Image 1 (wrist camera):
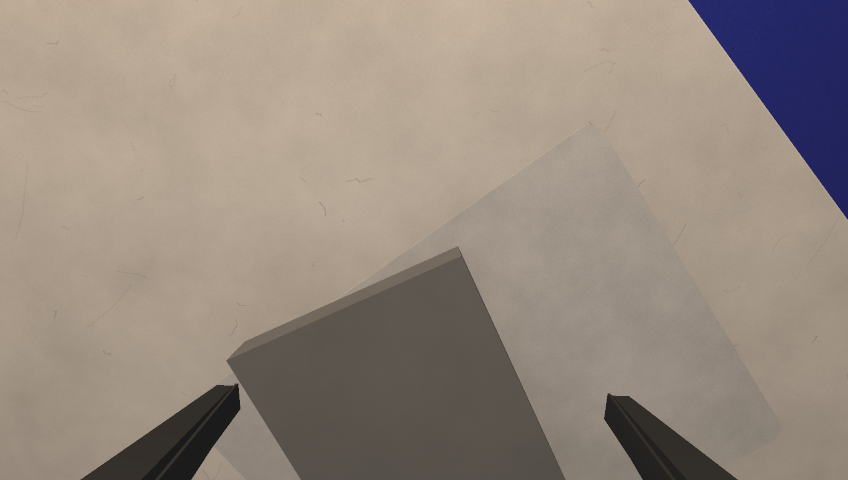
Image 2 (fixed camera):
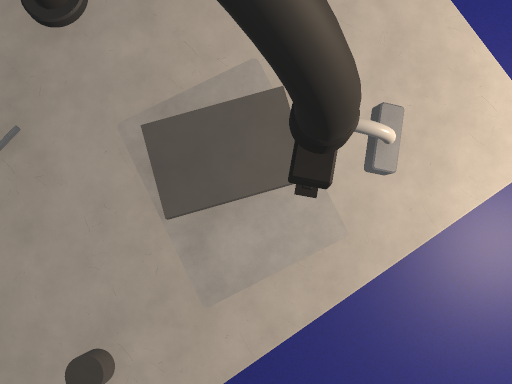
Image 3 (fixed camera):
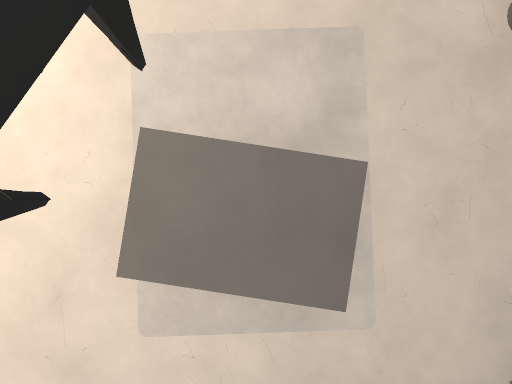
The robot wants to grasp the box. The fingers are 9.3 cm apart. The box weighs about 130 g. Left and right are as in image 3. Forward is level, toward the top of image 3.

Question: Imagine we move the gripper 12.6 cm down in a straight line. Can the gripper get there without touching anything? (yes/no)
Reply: no
